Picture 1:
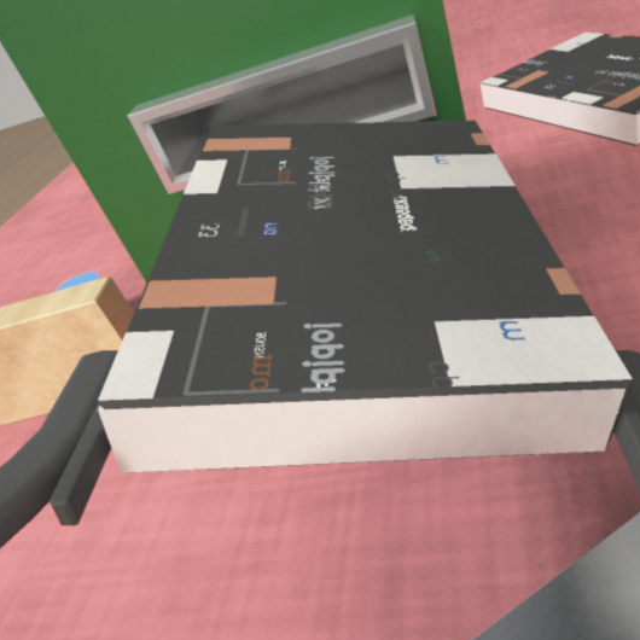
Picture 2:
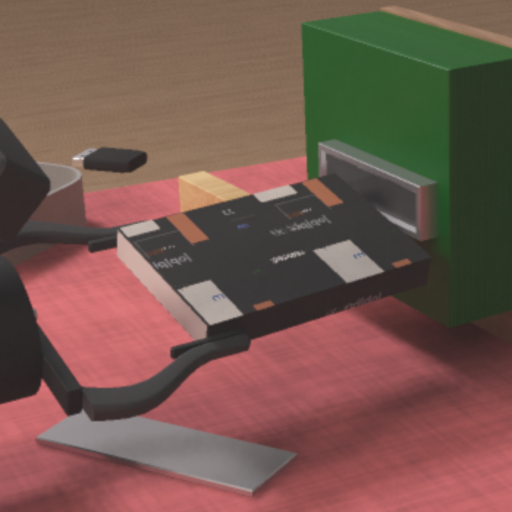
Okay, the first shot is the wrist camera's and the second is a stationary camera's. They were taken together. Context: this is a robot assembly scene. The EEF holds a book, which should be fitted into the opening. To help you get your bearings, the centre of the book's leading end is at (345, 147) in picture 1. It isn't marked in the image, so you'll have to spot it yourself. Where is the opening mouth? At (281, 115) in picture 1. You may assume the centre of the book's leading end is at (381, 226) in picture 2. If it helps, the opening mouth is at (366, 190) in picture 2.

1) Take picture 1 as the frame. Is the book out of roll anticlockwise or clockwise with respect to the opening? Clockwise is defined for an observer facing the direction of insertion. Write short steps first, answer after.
Across its tip, its midline runs from (217, 150) to (470, 145)
Matched to the opening, that would run from (227, 184) to (469, 108)
So it's rolled about 17° clockwise
Final answer: Clockwise
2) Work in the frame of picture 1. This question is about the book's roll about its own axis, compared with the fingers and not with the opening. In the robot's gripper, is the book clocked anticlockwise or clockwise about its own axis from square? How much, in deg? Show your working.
Across its tip, its midline runs from (217, 150) to (470, 145)
Square in the fingers, that would run from (217, 150) to (470, 145)
So it's rolled about 0°
Final answer: 0 deg
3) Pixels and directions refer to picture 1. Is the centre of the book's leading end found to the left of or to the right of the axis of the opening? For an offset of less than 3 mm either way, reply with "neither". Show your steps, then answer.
Tip at (345, 147), opening at (281, 115)
Gap along the axis ≈ 2.3 mm
Pushed straight in, it lands at (345, 144)
Its miss has a component of 68.4 px to the right
Scale that way ≈ 3.55 px/mm
Offset = 68.4 / 3.55 = 19.3 mm
Final answer: Right
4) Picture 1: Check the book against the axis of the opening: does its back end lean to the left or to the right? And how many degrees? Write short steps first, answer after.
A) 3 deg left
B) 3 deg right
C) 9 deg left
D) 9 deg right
Tip at (345, 147)
50 mm back along its center line: (352, 229)
If it were straight, that would be at (339, 229)
The difference has a component of 13.0 px to the right
At about 4.5 px/mm, that's 13.0 / 4.5 = 2.9 mm
Its back end leans asin(2.9 / 50) = 3° that way, so its tip points to the left
Final answer: B
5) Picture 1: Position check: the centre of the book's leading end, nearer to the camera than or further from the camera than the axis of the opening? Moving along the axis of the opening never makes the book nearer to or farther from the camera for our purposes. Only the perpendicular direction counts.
Further
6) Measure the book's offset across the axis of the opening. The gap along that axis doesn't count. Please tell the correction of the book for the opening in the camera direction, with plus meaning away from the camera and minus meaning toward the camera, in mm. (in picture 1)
-3.7 mm
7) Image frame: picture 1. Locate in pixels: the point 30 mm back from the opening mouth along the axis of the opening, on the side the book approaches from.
(268, 155)
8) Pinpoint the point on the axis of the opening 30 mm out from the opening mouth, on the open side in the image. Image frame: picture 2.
(309, 202)
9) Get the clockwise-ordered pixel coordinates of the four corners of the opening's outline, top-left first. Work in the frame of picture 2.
(322, 153), (413, 193), (413, 229), (324, 186)
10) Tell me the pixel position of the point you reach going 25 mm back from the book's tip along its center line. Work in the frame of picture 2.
(335, 239)
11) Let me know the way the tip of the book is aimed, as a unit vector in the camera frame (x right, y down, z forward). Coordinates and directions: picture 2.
[0.79, -0.26, 0.55]
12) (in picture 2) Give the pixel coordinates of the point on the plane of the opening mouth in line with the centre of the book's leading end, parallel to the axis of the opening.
(385, 225)
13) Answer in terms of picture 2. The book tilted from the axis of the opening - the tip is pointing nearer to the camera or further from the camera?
Further
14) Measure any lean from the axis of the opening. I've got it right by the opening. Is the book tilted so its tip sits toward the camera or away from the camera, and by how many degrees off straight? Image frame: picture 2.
Tip away from the camera, 3°
